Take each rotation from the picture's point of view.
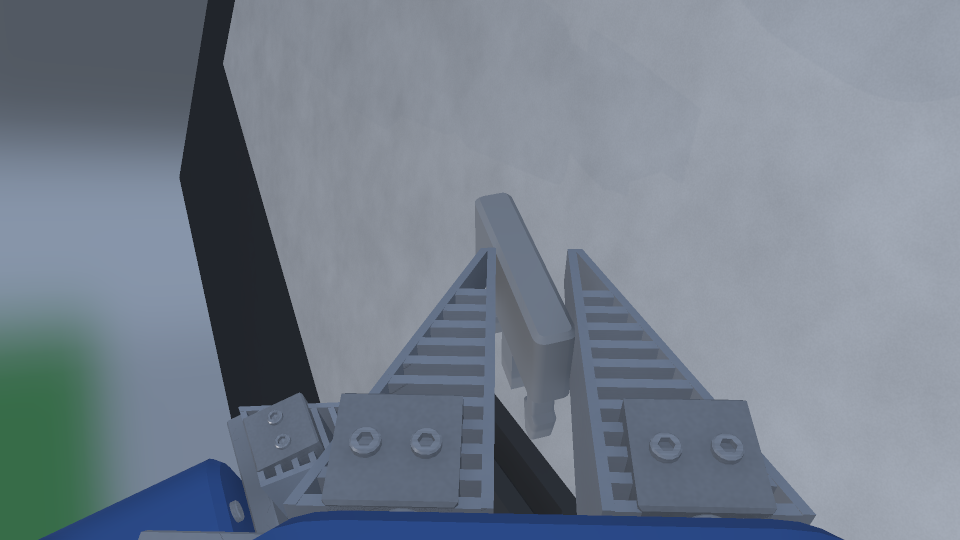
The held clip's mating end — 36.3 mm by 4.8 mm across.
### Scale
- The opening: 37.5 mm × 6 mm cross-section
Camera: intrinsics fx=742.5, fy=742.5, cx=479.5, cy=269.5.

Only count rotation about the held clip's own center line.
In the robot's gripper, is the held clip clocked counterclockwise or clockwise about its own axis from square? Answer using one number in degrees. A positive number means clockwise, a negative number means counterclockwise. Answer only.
-17
